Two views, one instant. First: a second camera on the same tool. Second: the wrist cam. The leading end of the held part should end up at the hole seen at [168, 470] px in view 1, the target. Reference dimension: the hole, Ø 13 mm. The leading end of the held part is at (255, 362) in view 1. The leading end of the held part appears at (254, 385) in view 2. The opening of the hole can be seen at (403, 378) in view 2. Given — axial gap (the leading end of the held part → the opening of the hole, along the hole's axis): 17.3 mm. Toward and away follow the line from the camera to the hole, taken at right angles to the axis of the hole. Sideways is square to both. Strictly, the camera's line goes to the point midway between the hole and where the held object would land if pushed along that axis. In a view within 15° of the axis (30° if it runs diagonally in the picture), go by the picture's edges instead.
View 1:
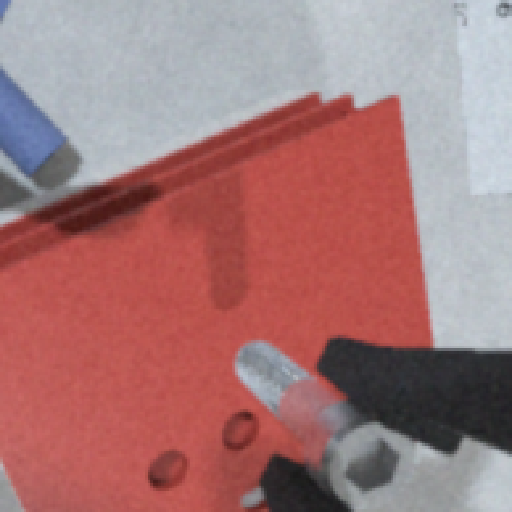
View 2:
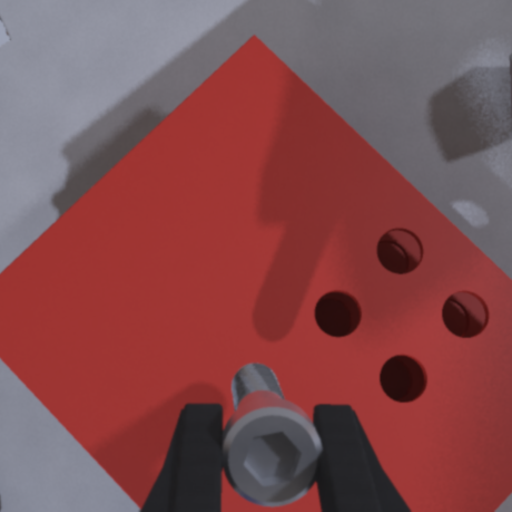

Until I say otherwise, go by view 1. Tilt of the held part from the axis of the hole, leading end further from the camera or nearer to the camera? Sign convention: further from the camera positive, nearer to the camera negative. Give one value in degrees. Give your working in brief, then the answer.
Leading end at (255, 362)
50 mm back along its center line: (345, 441)
If it were straight, that would be at (393, 451)
The difference has a component of 37.3 px nearer to the camera
At about 3.61 px/mm, that's 37.3 / 3.61 = 10.3 mm
Its tail end leans asin(10.3 / 50) = 12° that way, so its leading end points further from the camera
So: 12
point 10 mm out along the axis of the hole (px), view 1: (184, 488)
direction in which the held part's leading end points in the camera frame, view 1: [-0.18, -0.25, 0.95]
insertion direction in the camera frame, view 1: [-0.39, -0.30, 0.87]
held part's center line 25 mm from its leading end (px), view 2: (260, 410)
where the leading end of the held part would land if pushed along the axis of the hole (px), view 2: (253, 385)
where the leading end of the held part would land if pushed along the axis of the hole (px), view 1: (222, 340)
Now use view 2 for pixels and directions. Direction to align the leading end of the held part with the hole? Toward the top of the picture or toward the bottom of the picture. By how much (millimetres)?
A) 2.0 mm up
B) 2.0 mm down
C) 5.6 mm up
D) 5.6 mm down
A
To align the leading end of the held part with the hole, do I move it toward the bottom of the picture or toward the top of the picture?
up
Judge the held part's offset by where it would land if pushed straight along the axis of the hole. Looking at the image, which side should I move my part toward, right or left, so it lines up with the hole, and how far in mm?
Right, 40.7 mm
